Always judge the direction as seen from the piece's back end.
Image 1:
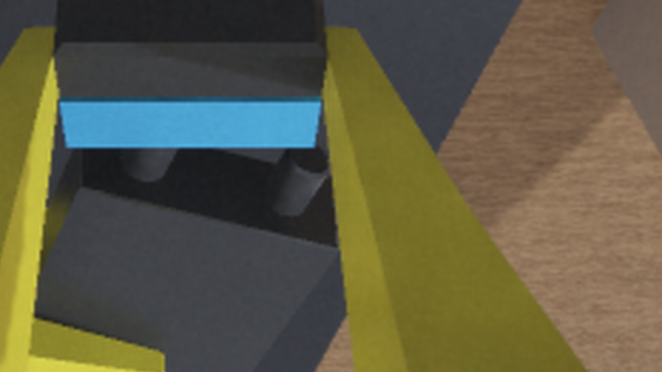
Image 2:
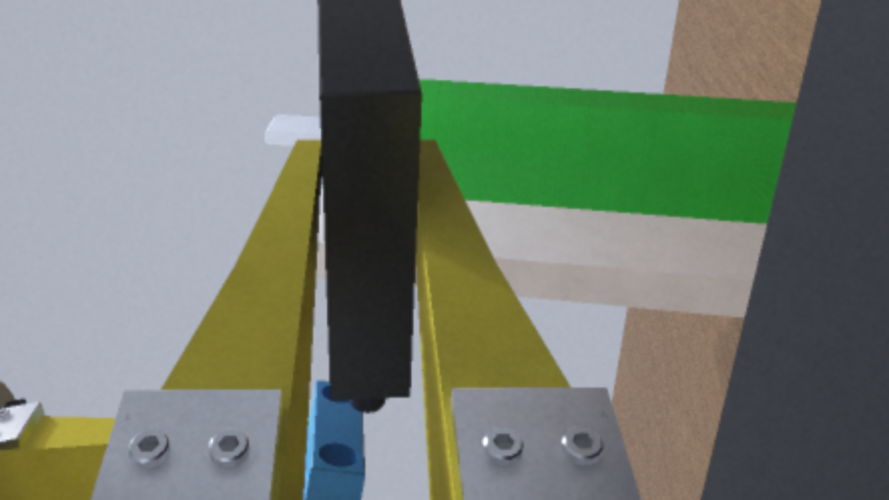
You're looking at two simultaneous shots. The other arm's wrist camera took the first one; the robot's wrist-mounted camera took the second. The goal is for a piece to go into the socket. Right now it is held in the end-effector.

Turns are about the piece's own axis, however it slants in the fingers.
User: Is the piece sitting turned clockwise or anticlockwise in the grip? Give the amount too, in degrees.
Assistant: 3° anticlockwise

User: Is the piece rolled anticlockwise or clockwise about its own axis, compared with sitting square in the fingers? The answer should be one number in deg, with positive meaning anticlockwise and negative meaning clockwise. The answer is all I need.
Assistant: +3
